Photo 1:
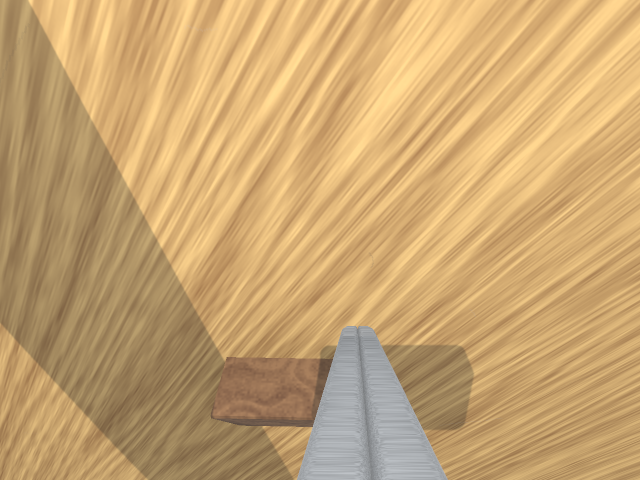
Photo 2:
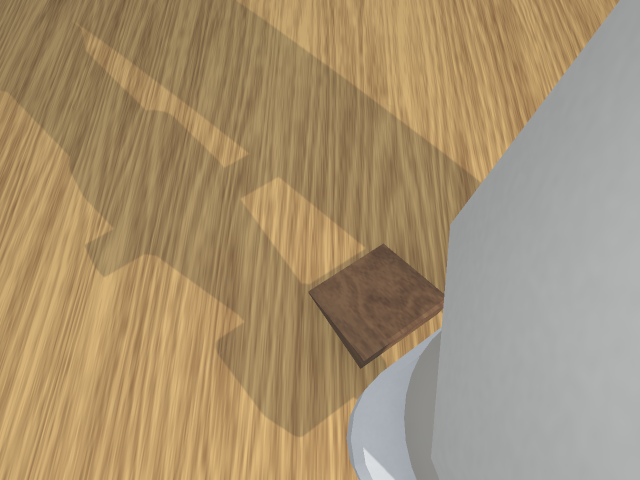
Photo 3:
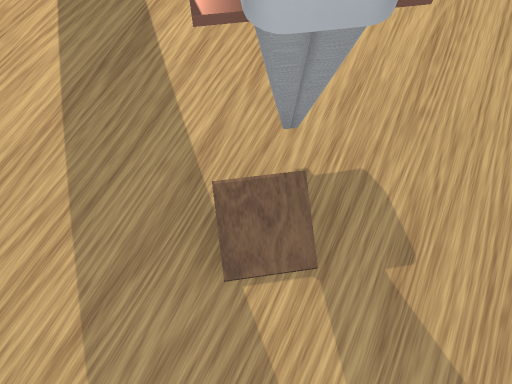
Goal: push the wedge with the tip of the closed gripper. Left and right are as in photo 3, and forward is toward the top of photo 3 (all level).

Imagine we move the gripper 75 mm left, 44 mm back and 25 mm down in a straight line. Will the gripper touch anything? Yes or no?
Yes
